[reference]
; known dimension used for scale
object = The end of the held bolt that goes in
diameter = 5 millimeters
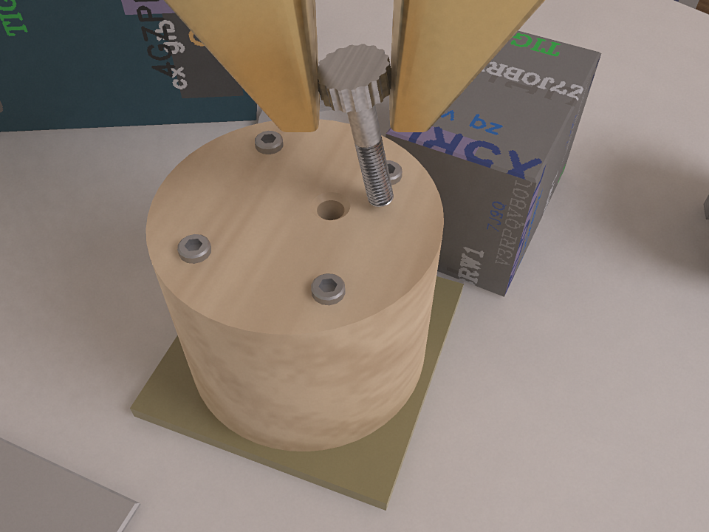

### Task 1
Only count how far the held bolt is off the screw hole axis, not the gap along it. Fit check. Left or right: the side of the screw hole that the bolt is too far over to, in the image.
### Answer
Right
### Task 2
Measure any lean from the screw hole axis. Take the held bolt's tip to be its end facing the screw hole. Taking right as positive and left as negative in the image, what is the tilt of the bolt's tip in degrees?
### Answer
10.6°
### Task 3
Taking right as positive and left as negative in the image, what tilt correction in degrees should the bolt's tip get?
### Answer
-10.6°
